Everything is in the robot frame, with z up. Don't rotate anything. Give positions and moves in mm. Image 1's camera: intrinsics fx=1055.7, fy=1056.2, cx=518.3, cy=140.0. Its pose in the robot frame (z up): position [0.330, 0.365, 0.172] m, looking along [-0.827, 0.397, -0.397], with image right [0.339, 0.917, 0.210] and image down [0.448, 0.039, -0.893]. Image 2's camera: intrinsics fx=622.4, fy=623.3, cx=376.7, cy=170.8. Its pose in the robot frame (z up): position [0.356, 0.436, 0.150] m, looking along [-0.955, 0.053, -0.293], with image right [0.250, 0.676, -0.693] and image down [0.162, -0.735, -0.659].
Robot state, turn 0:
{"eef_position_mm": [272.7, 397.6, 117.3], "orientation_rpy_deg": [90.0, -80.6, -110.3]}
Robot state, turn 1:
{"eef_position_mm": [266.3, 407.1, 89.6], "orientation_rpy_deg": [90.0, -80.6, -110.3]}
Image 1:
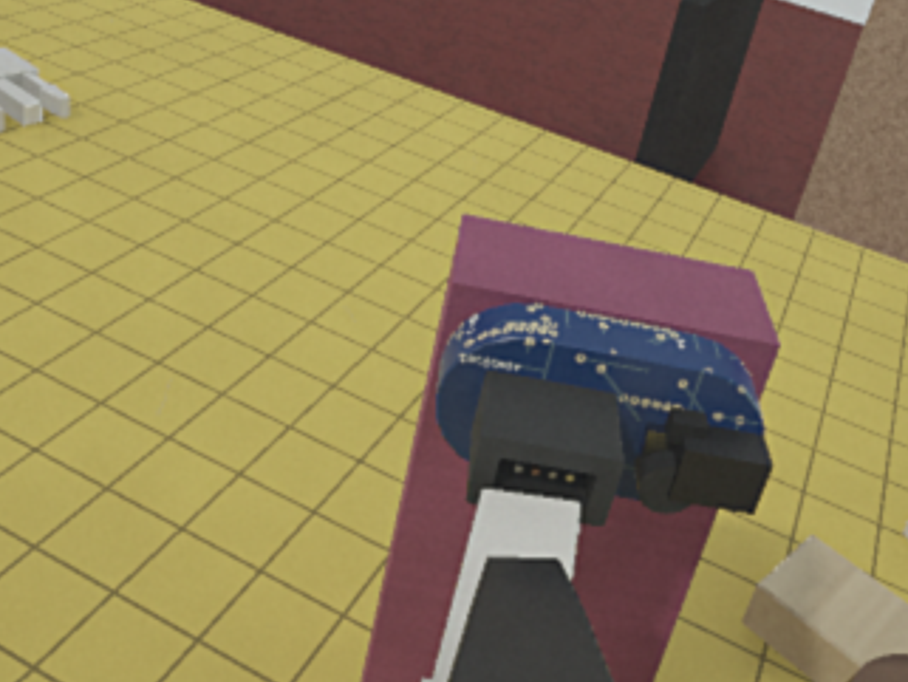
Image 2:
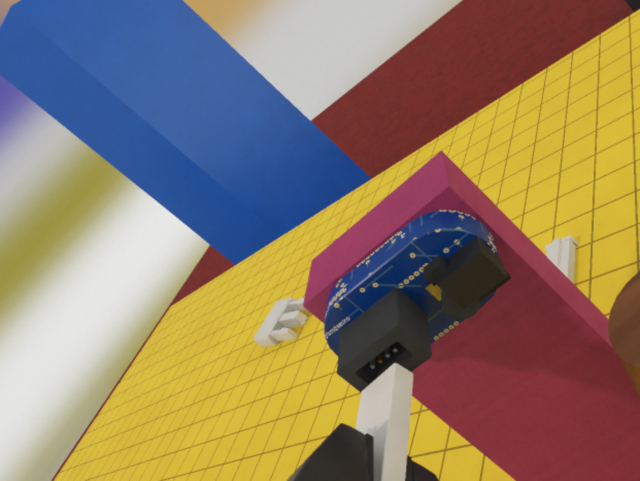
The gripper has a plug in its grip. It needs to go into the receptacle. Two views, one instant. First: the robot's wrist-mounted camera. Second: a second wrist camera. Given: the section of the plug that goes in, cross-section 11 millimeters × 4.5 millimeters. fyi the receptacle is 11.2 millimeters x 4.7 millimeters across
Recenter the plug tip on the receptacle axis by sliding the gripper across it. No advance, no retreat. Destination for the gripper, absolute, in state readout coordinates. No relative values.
[266.7, 408.1, 91.7]
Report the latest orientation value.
[90.0, -80.6, -110.3]
